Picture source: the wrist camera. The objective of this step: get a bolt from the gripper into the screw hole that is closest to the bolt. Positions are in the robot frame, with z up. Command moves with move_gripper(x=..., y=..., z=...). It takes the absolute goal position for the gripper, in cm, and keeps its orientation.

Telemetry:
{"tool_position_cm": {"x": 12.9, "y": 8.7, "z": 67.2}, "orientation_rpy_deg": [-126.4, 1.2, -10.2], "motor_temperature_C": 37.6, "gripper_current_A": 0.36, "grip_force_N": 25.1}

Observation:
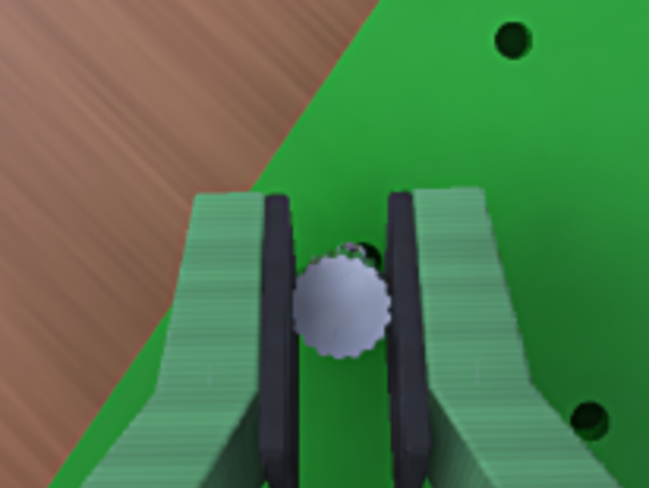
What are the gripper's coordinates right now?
{"x": 12.9, "y": 8.7, "z": 67.2}

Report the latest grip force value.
25.1 N

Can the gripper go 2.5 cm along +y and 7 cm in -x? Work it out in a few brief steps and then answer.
Now at {"x": 12.9, "y": 8.7, "z": 67.2}
Move by {"x": -7.0, "y": 2.5, "z": 0.0}
x: 12.9 - 7.0 = 5.9
y: 8.7 + 2.5 = 11.2
z: 67.2 + 0.0 = 67.2
Answer: move_gripper(x=5.9, y=11.2, z=67.2)
